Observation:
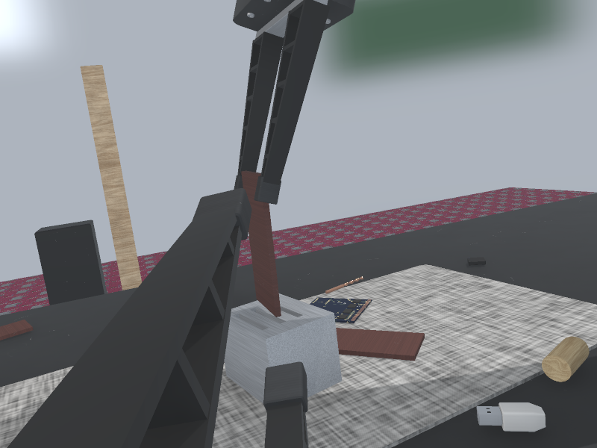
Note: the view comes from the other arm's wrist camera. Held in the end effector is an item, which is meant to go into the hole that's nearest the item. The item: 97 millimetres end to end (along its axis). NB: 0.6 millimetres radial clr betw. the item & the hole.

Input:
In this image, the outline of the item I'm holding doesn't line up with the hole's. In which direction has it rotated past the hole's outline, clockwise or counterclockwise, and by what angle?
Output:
Clockwise, 12°.
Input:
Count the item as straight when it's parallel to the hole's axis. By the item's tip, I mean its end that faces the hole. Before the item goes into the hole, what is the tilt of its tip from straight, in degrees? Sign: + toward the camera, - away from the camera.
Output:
-2°
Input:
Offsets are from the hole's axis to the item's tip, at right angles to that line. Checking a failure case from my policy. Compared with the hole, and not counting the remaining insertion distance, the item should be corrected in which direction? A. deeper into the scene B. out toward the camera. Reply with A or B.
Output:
B
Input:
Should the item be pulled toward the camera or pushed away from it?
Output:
pulled
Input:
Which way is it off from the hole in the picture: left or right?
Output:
Right
